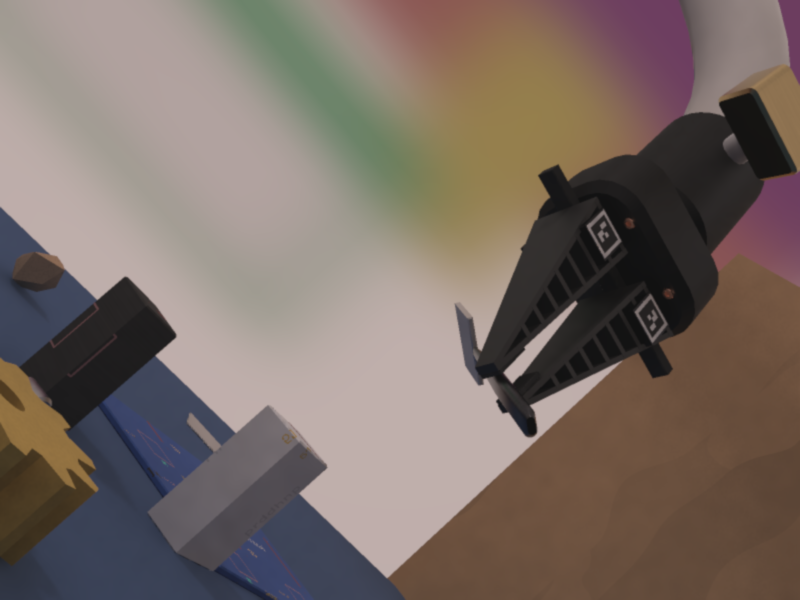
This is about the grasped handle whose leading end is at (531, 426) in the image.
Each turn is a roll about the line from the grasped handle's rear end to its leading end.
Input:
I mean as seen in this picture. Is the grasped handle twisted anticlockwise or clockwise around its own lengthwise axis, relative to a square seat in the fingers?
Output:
clockwise
